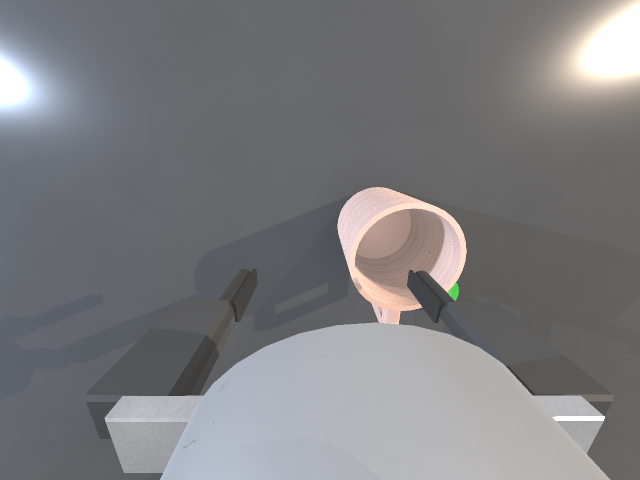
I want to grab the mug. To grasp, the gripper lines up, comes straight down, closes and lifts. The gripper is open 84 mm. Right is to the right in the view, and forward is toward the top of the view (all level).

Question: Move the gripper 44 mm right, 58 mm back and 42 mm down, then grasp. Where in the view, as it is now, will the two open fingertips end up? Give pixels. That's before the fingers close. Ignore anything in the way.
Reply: [330, 317] and [434, 318]

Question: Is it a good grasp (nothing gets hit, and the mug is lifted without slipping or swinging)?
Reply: Yes.

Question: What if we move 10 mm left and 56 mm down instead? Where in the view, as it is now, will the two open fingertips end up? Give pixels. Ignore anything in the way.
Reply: [261, 243] and [369, 244]

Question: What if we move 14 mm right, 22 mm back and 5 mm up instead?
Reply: [282, 315] and [430, 315]

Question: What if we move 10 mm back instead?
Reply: [258, 292] and [405, 293]

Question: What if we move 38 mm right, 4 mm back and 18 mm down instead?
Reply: [324, 269] and [456, 270]
